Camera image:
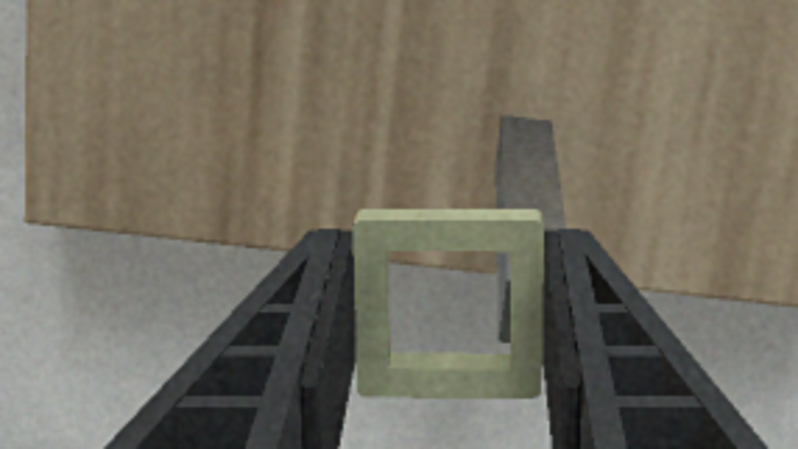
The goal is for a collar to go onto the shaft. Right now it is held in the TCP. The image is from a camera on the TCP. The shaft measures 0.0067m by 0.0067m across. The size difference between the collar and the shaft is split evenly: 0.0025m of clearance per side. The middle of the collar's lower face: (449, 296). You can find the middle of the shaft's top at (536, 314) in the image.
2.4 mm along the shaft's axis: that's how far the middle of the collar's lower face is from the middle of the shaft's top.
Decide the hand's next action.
Tilt the collar's back end 3 degrees away from the viewer, pivoting on its leading end. Roll it 7 degrees clockwise, as seen from its back end. Shift the collar 8.5 mm to the right and 3.0 mm away from the viewer. Then slide it straight on.

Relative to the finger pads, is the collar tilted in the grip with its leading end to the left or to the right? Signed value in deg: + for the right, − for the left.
0

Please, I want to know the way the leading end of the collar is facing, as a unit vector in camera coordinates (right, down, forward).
[0.01, -0.33, 0.94]

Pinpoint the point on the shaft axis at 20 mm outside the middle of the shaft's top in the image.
(542, 401)

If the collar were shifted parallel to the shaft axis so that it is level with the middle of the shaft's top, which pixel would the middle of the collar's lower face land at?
(450, 287)

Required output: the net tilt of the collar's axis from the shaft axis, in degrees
3
